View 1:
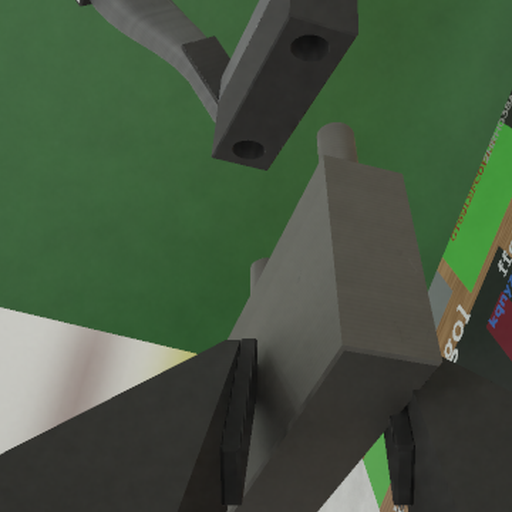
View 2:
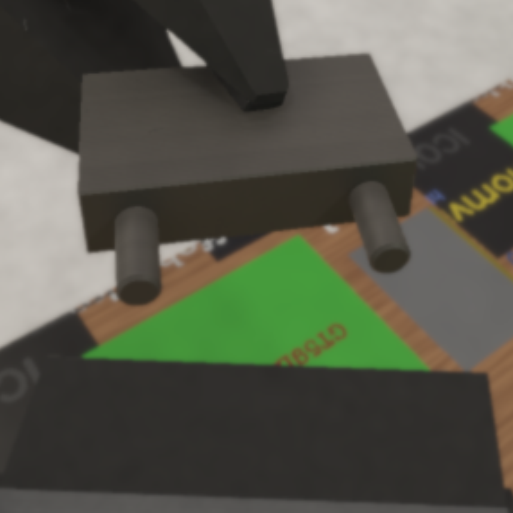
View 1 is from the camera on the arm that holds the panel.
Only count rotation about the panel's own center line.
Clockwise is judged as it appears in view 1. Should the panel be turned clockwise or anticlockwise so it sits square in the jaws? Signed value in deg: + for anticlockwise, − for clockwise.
+21
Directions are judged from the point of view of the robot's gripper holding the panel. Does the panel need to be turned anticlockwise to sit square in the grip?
yes
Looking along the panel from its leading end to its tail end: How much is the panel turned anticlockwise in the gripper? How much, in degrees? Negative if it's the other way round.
+21
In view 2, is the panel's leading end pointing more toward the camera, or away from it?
toward
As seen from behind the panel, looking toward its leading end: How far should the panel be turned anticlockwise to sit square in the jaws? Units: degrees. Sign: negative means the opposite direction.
+21
